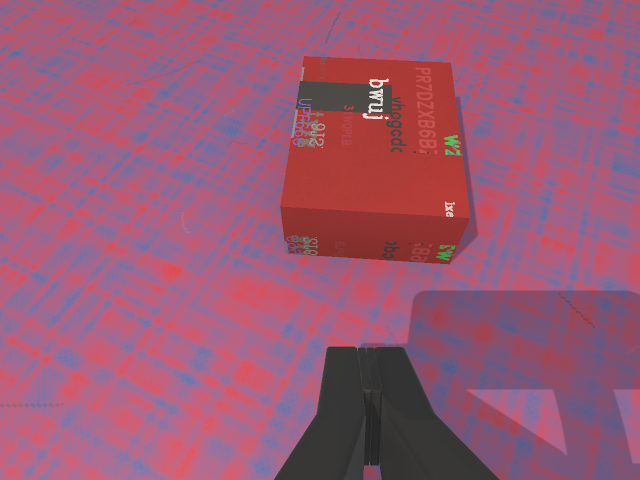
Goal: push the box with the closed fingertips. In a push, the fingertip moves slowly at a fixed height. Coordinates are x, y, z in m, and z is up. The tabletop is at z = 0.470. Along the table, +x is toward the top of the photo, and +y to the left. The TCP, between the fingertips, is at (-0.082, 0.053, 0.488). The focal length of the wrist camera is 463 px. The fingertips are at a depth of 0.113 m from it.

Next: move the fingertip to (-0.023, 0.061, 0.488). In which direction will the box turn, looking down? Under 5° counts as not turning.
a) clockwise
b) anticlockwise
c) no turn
a

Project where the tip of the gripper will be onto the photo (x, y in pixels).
(329, 193)

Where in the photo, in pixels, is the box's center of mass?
(372, 153)

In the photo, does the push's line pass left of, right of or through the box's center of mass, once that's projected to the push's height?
Left of it
